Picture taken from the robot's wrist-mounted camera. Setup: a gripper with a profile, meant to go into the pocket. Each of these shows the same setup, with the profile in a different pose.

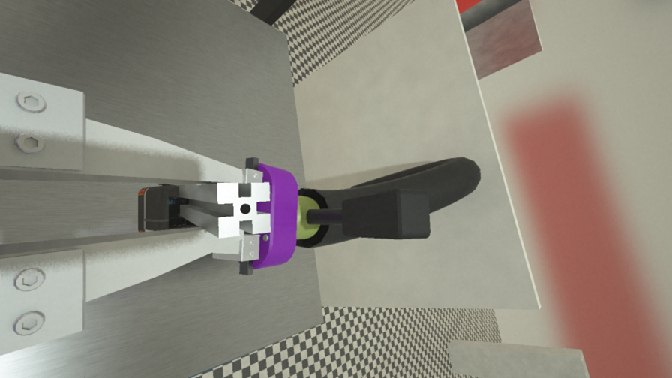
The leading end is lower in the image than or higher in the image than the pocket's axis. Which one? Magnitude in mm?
Higher, 6 mm
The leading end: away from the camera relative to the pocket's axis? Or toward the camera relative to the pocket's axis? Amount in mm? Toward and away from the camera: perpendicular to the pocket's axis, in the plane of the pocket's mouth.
0 mm
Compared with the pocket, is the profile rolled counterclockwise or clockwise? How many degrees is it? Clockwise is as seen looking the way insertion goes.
Counterclockwise, 2 deg
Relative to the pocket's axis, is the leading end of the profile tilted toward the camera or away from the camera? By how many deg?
Away, 17 deg
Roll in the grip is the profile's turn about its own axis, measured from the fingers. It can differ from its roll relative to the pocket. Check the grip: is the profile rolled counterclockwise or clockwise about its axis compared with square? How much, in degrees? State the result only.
Counterclockwise, 1 deg
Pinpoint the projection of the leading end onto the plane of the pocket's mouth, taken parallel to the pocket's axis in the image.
[184, 200]
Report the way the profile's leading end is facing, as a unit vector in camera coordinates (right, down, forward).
[-0.57, 0.00, 0.82]

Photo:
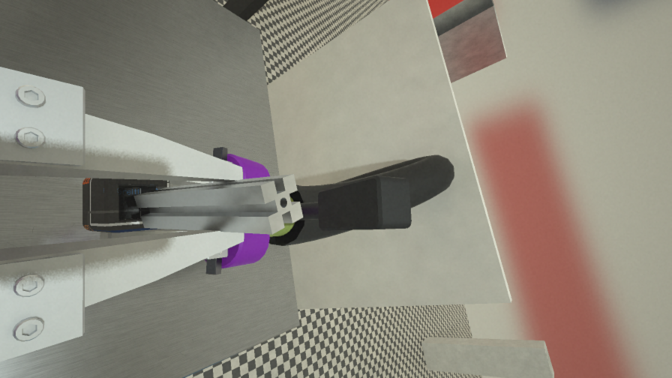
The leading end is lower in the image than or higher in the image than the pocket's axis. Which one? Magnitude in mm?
Lower, 2 mm
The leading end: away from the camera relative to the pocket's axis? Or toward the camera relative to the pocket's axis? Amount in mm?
Away, 3 mm
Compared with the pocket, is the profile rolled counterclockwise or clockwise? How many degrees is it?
Counterclockwise, 16 deg
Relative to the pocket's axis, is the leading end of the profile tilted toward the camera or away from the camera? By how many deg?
0 deg
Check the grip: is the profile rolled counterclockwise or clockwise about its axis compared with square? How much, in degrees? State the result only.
Counterclockwise, 16 deg
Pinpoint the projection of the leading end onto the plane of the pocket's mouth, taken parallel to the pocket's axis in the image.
[145, 207]
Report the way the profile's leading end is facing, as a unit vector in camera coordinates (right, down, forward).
[-0.83, 0.05, 0.55]

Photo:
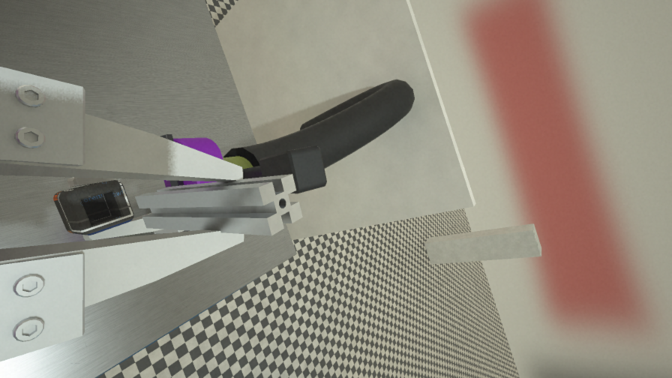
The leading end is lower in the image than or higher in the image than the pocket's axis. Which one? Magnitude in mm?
0 mm
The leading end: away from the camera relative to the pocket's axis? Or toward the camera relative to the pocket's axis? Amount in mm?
0 mm
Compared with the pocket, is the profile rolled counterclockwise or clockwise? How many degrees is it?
0 deg
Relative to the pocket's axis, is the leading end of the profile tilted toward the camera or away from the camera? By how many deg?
0 deg
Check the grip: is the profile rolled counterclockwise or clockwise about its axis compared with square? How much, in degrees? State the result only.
Counterclockwise, 18 deg
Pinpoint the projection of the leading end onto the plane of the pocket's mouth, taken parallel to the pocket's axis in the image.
[102, 208]
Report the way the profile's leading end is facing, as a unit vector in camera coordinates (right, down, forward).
[-0.83, 0.05, 0.56]

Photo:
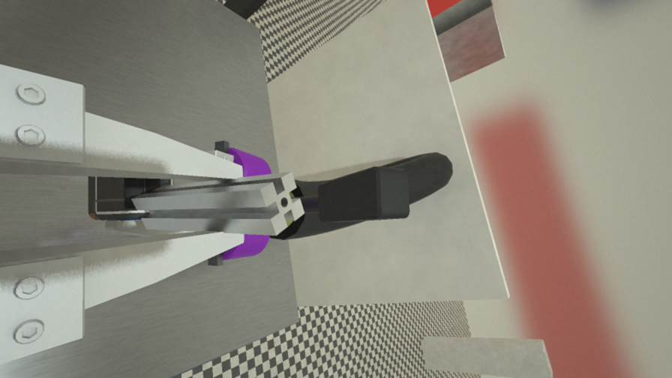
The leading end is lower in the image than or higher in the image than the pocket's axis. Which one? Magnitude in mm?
Lower, 8 mm
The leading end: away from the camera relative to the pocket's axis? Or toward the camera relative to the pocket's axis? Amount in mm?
Toward, 1 mm
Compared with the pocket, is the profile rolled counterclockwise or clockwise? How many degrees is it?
Counterclockwise, 23 deg
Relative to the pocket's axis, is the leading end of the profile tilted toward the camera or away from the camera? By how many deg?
0 deg
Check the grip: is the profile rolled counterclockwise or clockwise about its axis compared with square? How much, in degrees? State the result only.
Counterclockwise, 23 deg
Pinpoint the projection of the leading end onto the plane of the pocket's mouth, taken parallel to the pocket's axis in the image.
[143, 207]
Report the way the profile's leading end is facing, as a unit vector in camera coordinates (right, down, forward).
[-0.84, 0.05, 0.54]

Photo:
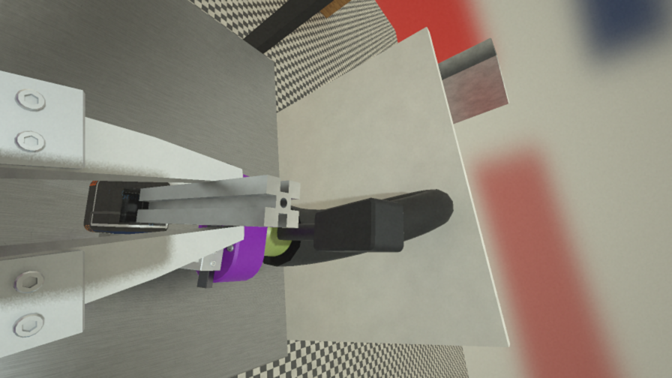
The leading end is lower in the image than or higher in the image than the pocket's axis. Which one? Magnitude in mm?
0 mm
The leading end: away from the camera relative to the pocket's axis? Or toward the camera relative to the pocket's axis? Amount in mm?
0 mm
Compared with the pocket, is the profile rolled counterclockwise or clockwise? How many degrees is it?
0 deg
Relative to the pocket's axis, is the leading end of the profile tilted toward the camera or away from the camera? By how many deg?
0 deg
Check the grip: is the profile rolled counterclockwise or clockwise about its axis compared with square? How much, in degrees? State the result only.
Clockwise, 7 deg
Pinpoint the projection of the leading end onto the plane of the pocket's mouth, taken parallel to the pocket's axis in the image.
[140, 207]
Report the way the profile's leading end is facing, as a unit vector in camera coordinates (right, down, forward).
[-0.83, 0.05, 0.55]

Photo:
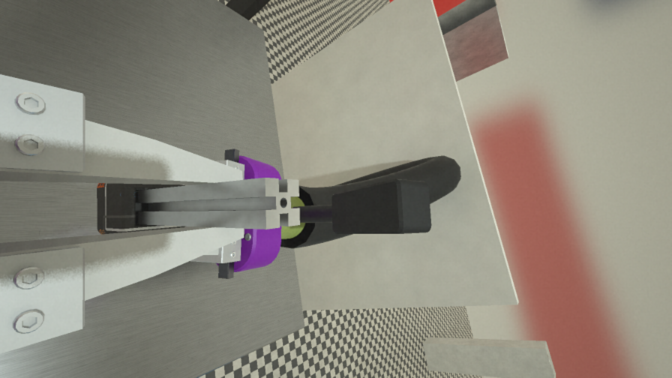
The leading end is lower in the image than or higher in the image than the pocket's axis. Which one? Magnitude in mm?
0 mm
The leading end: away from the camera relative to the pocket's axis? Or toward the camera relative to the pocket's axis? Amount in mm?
0 mm
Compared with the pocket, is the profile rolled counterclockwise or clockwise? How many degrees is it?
0 deg
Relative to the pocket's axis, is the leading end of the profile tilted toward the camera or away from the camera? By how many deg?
0 deg
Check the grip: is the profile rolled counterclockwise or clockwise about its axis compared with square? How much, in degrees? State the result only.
0 deg
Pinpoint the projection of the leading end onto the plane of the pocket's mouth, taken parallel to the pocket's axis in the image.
[155, 206]
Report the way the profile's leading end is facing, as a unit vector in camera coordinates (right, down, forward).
[-0.83, 0.05, 0.55]

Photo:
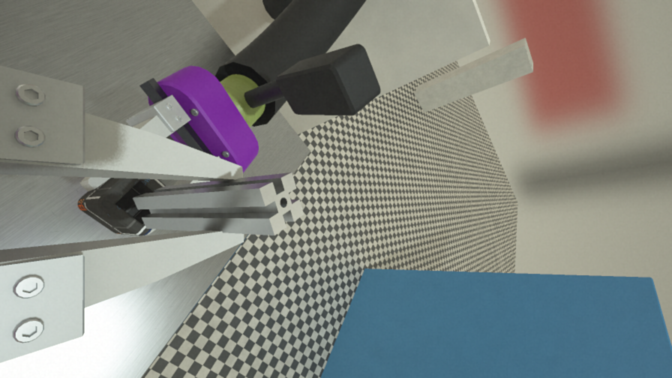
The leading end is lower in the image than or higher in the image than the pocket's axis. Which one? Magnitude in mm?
Lower, 2 mm
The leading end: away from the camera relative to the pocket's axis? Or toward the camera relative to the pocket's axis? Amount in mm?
Toward, 2 mm
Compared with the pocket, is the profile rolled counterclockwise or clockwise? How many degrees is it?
Clockwise, 26 deg
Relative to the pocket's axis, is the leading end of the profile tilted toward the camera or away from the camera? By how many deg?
0 deg
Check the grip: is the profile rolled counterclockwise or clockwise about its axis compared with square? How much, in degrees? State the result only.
Counterclockwise, 22 deg
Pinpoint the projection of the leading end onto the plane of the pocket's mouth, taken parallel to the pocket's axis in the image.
[136, 207]
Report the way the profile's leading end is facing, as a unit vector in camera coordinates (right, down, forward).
[-0.83, 0.05, 0.55]

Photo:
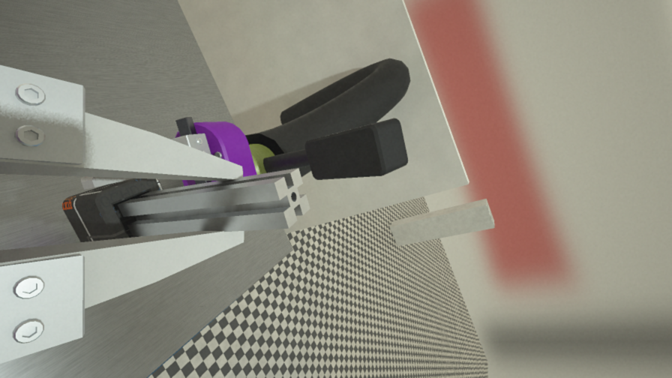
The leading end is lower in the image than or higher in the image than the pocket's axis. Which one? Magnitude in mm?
0 mm
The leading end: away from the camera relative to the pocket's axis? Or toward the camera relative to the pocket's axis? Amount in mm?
0 mm
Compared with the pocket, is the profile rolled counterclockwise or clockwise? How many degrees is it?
0 deg
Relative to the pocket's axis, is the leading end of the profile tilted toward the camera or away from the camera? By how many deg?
0 deg
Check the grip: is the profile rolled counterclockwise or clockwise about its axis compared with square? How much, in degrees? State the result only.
Counterclockwise, 22 deg
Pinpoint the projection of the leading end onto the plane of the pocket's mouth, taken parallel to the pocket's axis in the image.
[140, 213]
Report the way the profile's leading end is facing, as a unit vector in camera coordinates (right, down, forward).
[-0.90, 0.10, 0.43]
